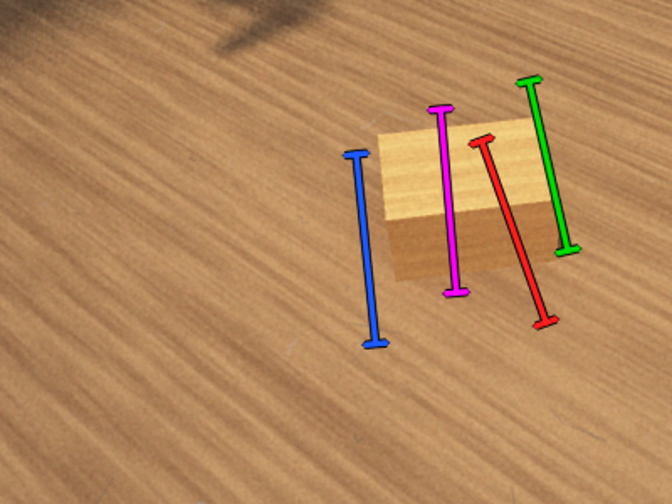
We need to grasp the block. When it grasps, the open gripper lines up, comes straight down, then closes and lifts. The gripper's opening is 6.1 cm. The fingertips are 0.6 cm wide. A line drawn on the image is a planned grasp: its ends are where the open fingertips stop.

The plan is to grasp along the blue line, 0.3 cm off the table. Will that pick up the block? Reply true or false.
false
